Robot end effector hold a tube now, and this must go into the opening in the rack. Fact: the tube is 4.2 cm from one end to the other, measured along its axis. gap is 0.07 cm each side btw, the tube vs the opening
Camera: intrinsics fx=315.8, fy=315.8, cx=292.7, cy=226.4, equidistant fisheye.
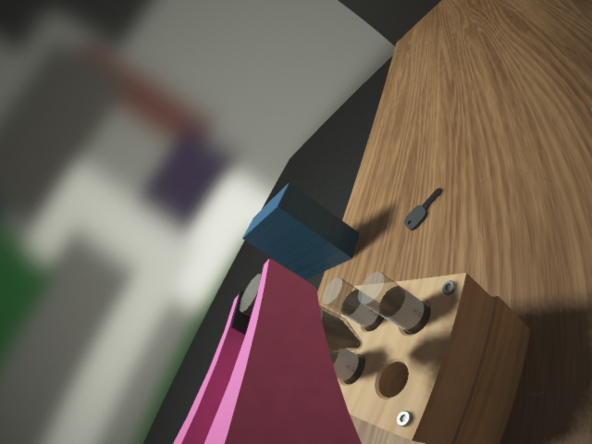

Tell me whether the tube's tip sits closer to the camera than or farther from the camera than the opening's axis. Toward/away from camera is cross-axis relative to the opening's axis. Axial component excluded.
farther

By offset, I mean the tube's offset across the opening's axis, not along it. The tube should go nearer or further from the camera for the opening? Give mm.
Nearer, 5.4 mm.

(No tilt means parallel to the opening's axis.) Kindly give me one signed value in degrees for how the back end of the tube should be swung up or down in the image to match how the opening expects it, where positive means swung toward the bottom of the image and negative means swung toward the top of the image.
-3°

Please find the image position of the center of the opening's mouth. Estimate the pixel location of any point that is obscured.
[391, 378]

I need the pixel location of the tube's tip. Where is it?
[360, 345]

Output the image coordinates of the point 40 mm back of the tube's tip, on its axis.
[255, 295]

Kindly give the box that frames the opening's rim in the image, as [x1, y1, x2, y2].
[376, 360, 406, 396]

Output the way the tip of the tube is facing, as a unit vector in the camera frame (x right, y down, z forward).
[0.82, 0.50, 0.28]

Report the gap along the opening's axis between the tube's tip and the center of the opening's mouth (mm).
15.0 mm

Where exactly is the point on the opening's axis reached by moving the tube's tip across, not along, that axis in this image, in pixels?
[361, 364]

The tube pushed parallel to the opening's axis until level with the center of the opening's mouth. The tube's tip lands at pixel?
[389, 360]

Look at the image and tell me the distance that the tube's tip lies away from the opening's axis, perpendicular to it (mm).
7.6 mm
